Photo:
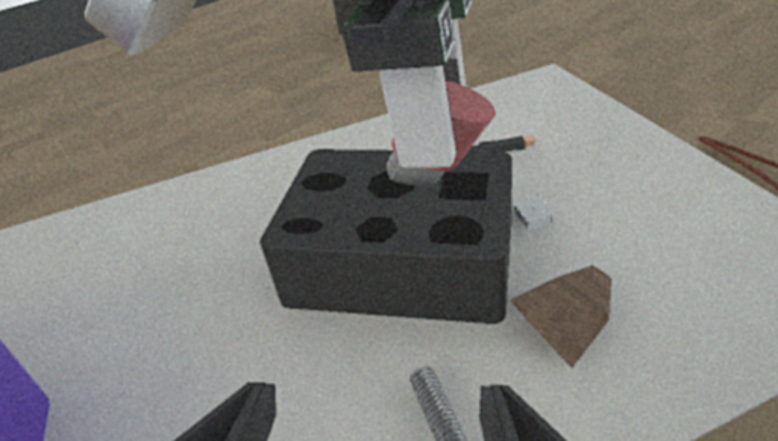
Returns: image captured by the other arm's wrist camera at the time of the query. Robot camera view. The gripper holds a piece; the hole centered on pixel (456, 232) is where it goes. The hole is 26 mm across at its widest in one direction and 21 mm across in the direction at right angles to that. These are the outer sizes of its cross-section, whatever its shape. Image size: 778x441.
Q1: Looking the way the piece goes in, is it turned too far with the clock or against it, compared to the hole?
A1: Against it
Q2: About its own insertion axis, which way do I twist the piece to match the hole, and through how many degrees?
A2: Clockwise, through 13 degrees.
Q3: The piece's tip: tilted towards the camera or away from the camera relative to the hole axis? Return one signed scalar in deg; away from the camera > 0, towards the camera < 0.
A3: 20
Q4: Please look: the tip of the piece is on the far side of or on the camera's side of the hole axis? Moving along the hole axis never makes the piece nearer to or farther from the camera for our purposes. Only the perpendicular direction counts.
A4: Far side
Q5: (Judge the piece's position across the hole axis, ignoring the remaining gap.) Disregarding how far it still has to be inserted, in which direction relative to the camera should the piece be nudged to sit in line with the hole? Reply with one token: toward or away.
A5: toward
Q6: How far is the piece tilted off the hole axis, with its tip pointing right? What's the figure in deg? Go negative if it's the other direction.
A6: -27
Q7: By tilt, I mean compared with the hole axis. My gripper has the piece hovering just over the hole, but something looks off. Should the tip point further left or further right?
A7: Further right.
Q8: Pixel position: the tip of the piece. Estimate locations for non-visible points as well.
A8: (410, 173)
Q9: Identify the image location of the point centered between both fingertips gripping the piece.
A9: (436, 139)
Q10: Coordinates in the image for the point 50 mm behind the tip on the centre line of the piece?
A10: (459, 101)
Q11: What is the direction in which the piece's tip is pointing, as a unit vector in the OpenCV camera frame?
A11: [-0.37, 0.53, 0.77]
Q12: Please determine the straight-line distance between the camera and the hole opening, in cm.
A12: 27.3 cm
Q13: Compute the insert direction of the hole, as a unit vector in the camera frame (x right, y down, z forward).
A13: [0.10, 0.80, 0.60]
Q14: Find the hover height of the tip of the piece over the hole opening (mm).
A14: 33.0 mm
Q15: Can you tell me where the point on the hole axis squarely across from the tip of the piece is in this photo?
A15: (452, 176)
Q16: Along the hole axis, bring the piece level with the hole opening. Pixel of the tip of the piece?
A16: (417, 228)
